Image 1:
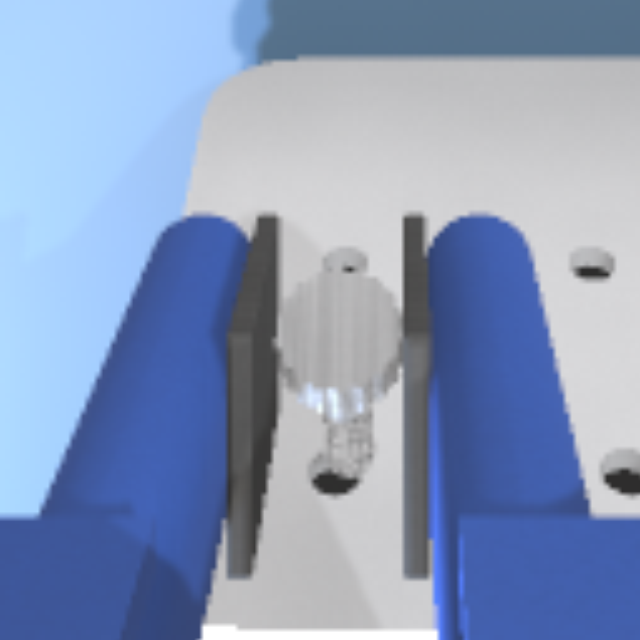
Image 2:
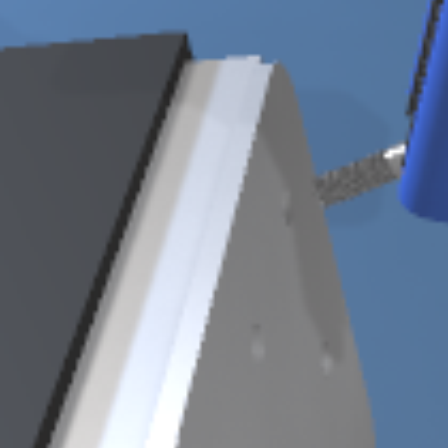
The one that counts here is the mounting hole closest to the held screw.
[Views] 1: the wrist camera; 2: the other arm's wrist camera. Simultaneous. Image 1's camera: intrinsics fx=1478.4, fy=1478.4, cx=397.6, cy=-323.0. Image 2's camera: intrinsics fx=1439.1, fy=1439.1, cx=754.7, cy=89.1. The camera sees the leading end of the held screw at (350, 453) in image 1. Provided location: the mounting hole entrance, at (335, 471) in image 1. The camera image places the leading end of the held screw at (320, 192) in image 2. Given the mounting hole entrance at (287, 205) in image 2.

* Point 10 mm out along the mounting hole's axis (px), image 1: (334, 397)
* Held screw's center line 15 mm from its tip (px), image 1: (343, 379)
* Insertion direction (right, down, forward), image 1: [0.00, 0.94, 0.34]
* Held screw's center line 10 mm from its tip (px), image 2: (382, 167)
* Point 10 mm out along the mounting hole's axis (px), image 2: (355, 197)
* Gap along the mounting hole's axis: 5 mm
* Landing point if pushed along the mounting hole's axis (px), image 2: (281, 197)
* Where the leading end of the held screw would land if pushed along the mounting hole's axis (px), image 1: (351, 494)

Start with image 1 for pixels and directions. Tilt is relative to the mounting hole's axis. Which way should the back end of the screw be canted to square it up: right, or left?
It should be canted right.

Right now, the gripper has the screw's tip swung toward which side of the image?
Right

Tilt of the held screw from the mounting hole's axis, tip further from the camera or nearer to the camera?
Further

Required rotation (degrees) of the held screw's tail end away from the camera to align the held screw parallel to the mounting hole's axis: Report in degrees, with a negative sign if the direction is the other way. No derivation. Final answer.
18

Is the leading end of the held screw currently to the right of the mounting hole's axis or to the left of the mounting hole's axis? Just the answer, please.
Right

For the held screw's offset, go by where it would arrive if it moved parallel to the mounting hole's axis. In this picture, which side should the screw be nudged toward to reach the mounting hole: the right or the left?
It should be nudged toward the left.

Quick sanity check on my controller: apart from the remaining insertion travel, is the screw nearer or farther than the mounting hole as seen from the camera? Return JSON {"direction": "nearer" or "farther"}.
{"direction": "nearer"}

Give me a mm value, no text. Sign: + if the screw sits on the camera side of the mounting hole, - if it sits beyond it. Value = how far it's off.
3
